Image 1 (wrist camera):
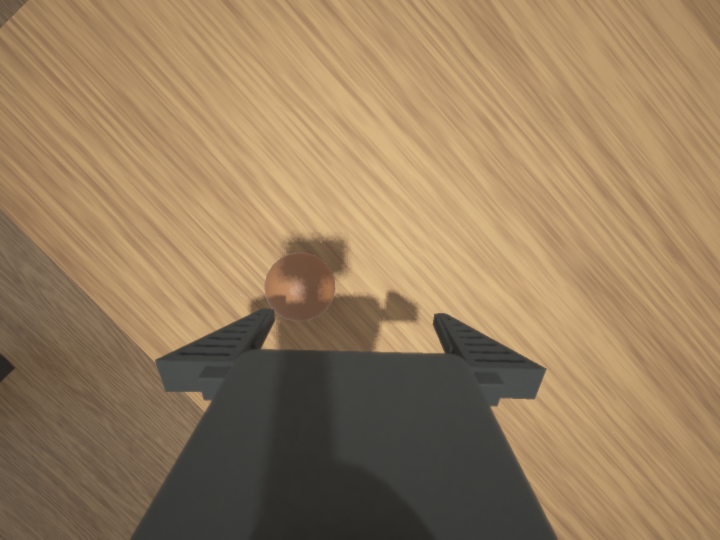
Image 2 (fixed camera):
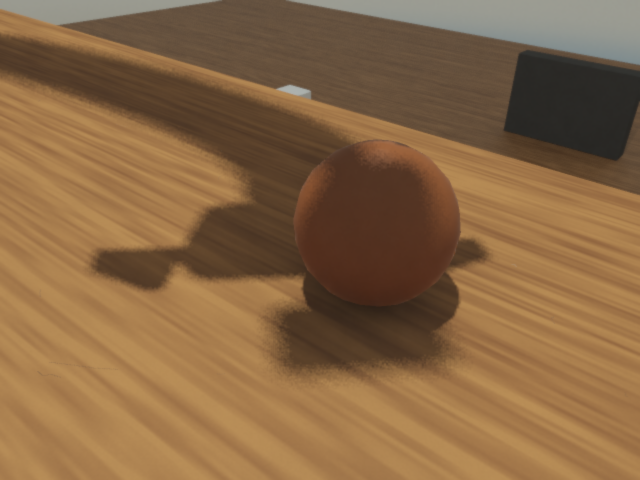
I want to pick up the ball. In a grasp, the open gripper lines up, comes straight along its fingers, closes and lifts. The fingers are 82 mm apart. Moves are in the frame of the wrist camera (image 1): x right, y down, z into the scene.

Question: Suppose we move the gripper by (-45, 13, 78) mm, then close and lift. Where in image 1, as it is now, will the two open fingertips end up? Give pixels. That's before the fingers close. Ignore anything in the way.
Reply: (248, 314) and (351, 317)

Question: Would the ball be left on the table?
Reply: Yes

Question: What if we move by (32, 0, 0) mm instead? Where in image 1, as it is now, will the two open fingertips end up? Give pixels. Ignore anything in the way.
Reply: (336, 314) and (494, 318)

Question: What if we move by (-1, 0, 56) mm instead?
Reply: (297, 301) and (411, 304)

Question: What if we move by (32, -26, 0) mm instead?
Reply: (336, 264) and (494, 269)

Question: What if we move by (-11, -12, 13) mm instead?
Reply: (262, 289) and (408, 293)
